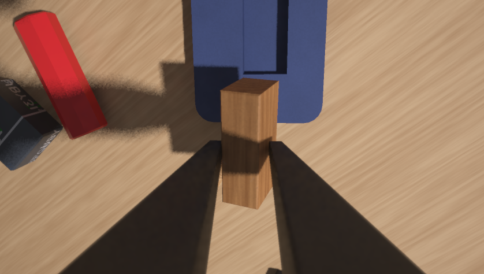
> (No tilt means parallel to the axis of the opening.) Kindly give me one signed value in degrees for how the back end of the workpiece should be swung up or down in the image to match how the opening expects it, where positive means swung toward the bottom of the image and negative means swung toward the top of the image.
-6.9°
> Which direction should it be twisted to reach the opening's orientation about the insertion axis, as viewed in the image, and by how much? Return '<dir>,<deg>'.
counterclockwise,2.4
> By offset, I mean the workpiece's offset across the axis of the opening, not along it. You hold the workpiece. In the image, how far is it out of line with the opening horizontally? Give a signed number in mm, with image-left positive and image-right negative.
+1 mm
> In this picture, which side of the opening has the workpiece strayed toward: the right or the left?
It has strayed toward the left.
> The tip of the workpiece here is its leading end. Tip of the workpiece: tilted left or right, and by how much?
Right by 15.6°
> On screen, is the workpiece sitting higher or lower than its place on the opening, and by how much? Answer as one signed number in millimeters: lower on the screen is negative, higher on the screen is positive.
-47 mm
